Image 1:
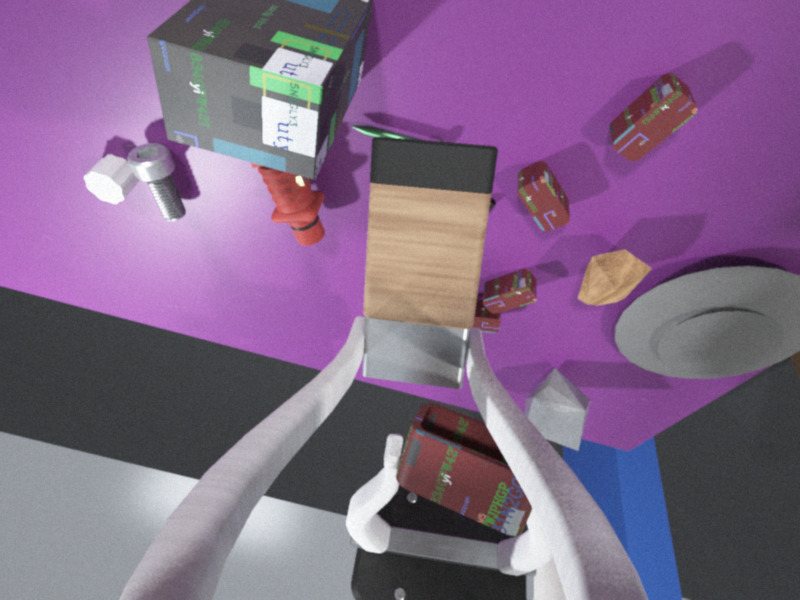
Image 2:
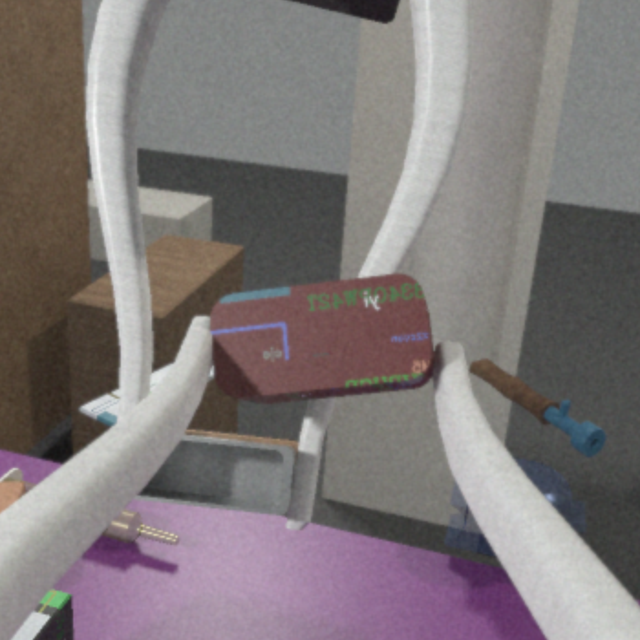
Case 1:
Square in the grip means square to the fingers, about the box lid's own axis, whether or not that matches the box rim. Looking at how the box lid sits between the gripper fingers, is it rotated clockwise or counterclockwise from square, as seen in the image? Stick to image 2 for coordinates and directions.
Counterclockwise
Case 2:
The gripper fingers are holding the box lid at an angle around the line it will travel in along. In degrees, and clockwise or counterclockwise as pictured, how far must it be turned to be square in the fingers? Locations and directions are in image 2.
11.1 degrees, clockwise
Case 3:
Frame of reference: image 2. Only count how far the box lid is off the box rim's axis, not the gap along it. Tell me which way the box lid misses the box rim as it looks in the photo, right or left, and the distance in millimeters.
Right, 23.3 millimeters
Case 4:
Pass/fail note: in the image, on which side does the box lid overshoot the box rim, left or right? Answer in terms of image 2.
Right
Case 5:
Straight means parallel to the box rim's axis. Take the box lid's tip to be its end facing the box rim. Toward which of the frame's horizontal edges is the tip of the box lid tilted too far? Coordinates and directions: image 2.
Toward the bottom edge
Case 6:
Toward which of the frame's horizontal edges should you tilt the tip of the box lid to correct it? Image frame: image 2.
Toward the top edge
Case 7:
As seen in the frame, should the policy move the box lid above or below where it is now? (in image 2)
Below
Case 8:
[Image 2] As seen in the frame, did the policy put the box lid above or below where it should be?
Above
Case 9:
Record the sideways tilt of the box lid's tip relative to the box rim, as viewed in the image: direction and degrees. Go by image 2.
Right, 9.8°
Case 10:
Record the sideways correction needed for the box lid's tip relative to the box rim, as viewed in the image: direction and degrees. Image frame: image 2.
Left, 9.8°
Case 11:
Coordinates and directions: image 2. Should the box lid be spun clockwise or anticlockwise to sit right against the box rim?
clockwise
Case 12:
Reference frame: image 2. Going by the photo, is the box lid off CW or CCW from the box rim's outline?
It's off 11.2° CCW.
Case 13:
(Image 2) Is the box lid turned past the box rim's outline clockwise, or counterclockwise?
counterclockwise
